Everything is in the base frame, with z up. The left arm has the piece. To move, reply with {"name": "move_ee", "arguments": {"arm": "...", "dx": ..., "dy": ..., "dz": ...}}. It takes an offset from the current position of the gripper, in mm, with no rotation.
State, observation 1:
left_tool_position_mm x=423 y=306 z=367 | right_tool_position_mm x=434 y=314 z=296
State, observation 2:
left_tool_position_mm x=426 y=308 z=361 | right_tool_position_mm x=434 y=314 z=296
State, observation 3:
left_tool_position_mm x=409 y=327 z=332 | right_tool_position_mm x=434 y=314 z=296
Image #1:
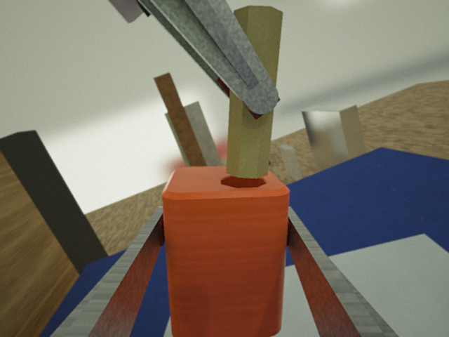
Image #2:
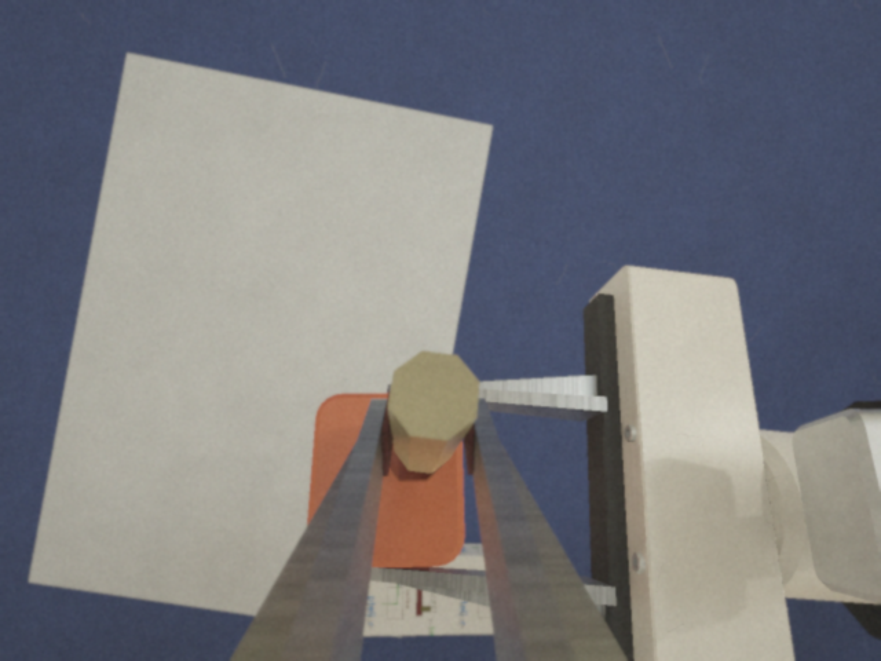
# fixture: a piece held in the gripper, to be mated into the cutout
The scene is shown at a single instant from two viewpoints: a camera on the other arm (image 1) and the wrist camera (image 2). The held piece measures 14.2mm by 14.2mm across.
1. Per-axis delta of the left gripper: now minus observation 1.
x=-14 y=21 z=-35
